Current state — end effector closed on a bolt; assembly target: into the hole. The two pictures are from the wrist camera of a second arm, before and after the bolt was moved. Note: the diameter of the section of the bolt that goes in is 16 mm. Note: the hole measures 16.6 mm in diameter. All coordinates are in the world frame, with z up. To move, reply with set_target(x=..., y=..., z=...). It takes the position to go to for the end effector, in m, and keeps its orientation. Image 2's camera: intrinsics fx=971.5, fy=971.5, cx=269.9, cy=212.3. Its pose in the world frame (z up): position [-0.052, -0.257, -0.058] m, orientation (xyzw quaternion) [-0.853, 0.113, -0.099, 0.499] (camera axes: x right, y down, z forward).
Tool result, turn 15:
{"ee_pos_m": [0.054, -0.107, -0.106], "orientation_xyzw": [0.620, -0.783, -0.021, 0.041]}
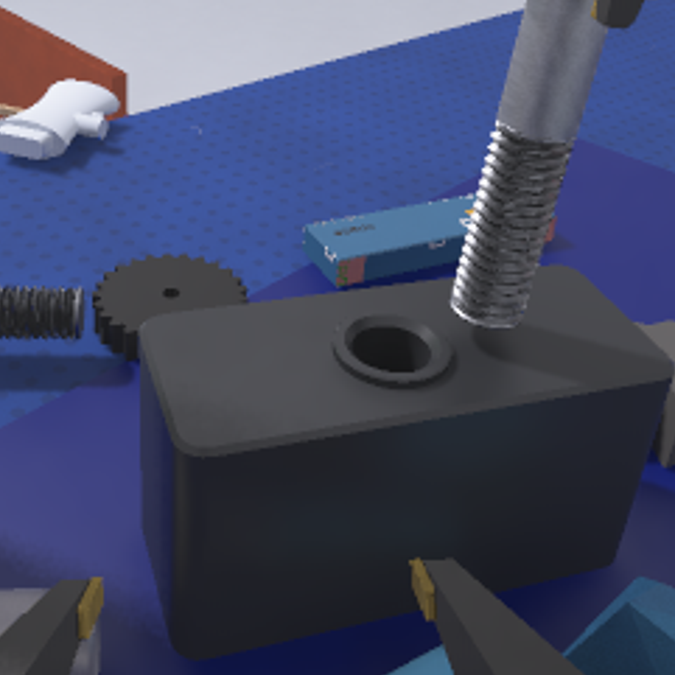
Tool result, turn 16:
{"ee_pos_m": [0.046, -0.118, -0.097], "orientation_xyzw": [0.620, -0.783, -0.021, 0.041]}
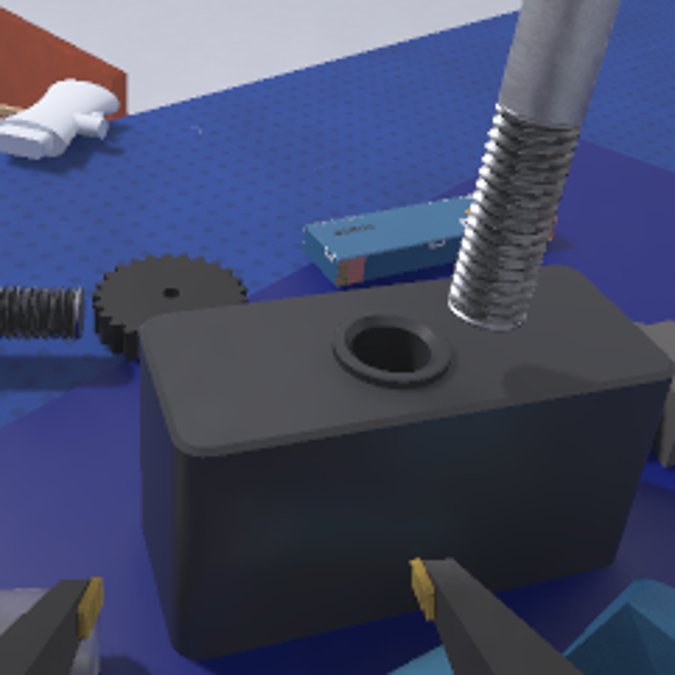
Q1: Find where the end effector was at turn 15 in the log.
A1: [0.054, -0.107, -0.106]
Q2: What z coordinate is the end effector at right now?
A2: -0.097 m
